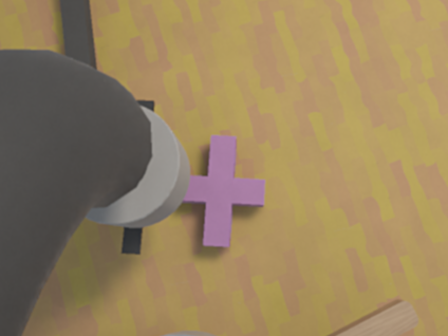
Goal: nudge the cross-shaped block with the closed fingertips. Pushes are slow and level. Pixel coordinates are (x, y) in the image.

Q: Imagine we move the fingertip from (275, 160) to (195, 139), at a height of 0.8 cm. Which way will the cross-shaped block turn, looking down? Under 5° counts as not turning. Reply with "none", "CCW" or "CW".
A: CCW
